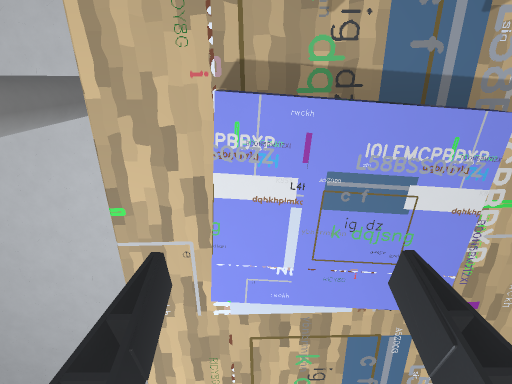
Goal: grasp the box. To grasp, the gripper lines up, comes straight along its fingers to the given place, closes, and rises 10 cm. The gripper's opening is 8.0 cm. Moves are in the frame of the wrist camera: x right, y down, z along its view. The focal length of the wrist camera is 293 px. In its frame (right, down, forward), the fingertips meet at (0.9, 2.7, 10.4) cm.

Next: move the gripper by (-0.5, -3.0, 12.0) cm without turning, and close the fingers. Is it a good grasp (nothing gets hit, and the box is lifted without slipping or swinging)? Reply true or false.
false

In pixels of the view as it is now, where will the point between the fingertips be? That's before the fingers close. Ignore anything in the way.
(261, 188)
